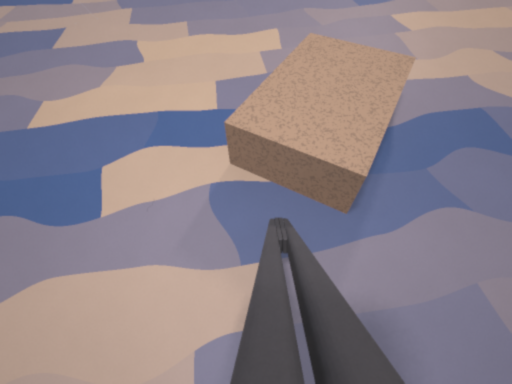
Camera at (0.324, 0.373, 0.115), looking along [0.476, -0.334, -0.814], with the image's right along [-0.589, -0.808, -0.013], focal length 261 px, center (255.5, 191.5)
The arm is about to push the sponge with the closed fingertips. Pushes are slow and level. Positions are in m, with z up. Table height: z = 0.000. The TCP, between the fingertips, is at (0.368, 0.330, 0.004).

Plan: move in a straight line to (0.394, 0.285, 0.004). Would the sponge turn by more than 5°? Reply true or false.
false
